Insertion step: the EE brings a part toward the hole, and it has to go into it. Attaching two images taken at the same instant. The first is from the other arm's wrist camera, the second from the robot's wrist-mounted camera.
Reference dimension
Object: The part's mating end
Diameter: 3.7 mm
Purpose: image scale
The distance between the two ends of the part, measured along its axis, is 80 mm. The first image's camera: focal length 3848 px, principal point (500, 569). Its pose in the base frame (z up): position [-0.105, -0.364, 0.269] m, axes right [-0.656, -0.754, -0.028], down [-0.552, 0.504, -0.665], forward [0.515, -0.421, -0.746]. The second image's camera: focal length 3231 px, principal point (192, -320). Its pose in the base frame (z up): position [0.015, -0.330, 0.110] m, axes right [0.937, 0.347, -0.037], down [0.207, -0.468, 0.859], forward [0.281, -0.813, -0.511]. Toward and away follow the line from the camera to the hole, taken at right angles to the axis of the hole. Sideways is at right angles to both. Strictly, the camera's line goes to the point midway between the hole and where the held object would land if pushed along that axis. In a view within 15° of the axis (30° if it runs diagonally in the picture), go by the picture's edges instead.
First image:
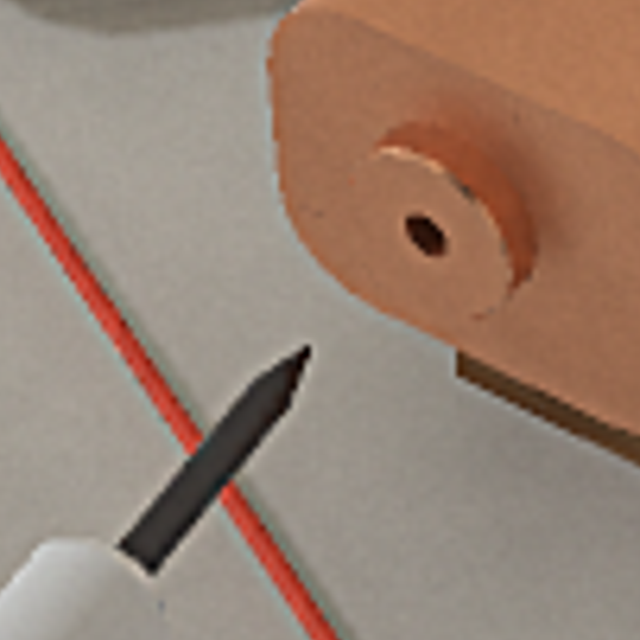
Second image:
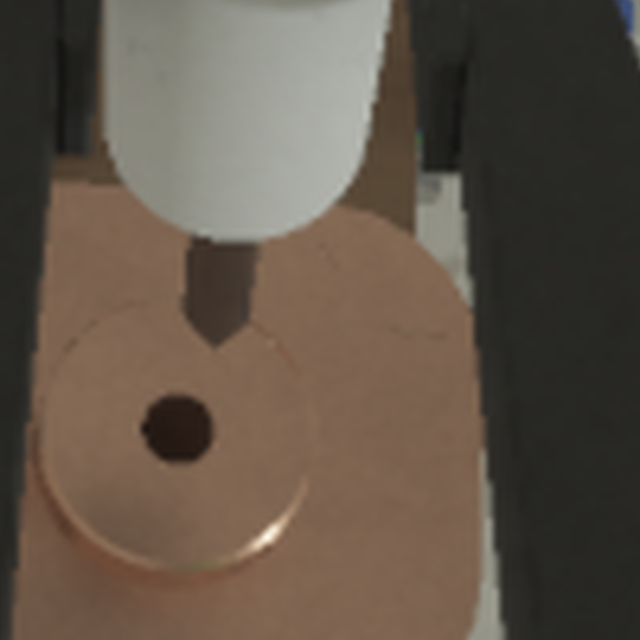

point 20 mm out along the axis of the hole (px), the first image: (278, 381)
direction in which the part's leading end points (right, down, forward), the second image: [-0.03, 0.54, 0.84]
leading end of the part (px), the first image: (308, 348)
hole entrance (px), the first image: (426, 236)

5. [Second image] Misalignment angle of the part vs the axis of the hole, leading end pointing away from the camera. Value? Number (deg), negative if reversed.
-0.2
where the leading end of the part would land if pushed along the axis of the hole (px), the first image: (424, 234)
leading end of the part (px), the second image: (213, 344)

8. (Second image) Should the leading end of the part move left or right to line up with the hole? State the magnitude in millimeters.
left, 0.2 mm

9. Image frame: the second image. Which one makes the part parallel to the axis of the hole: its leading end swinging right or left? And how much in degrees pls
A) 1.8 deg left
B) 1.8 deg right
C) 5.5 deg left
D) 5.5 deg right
C

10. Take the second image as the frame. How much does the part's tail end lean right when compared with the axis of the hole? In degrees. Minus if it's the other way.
-5.5
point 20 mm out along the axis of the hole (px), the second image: (220, 316)
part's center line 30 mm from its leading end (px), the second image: (236, 113)
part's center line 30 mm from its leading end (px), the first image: (99, 605)
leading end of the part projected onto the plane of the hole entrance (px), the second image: (180, 431)
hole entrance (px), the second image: (178, 428)
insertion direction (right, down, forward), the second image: [-0.12, 0.50, 0.86]

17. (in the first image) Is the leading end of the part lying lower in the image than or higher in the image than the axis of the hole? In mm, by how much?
higher, 0.2 mm

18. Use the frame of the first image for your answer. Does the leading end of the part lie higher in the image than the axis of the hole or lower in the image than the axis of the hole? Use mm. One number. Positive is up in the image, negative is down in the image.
0.2
